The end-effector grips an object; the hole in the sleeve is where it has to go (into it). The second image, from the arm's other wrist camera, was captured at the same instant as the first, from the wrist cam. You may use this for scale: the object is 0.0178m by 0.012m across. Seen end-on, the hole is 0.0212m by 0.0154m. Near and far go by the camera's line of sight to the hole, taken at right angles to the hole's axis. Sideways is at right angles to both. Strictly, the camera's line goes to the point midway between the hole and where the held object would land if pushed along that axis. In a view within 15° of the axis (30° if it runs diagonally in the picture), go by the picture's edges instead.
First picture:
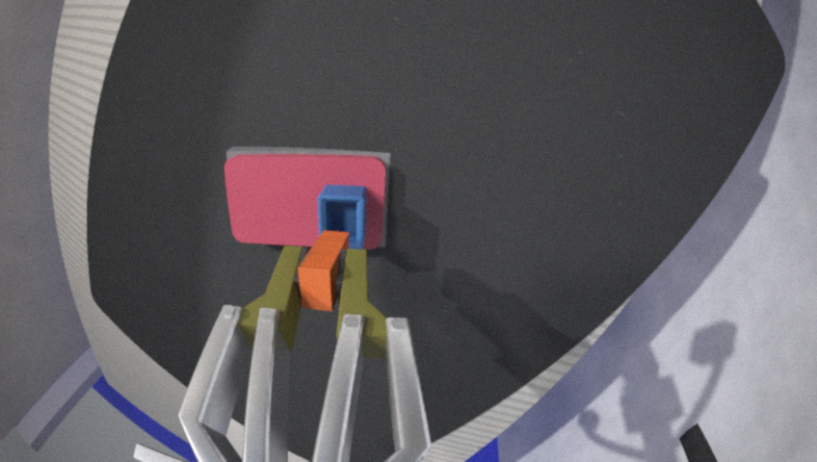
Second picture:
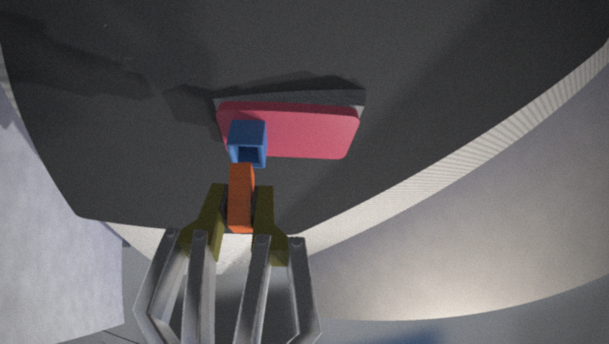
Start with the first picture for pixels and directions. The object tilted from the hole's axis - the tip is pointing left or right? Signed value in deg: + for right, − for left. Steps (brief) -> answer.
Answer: Tip at (336, 249)
30 mm back along its center line: (319, 282)
If it were straight, that would be at (325, 285)
The difference has a component of 6.9 px left
At about 2.6 px/mm, that's 6.9 / 2.6 = 2.7 mm
Its tail end leans asin(2.7 / 30) = 5° that way, so its tip points right
=> +5
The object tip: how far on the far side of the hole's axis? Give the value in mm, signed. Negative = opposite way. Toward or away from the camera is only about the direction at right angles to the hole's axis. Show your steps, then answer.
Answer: The first picture: tip at (336, 249), hole at (340, 223)
The second picture: tip at (242, 169), hole at (246, 157)
Let g be the gap along the axis, d the offset away from the first picture's camera, and s the offset to the right in the first picture
s ≈ 2.1 mm
In the first picture it looks 11.7 mm out along the axis: 0.41 g + 0.91 d - 0.01 s = 11.7
In the second picture it looks 7.5 mm out along the axis: 0.86 g - 0.5 d - 0.06 s = 7.5
Solving: g = 13.0 mm, d = 7.0 mm
=> +7.0
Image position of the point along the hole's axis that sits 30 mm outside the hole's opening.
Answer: (330, 252)
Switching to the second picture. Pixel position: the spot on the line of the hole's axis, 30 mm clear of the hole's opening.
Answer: (240, 201)
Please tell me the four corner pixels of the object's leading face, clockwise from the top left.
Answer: (229, 162), (251, 162), (254, 175), (235, 176)
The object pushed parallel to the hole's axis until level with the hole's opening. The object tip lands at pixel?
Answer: (245, 151)
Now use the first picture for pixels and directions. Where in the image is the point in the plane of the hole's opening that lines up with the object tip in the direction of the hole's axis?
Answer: (340, 237)
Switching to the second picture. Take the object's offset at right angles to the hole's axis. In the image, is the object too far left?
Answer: Yes
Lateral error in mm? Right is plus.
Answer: -1.3 mm
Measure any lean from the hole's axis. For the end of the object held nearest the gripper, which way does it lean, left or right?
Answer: right
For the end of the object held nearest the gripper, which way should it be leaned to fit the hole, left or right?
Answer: left
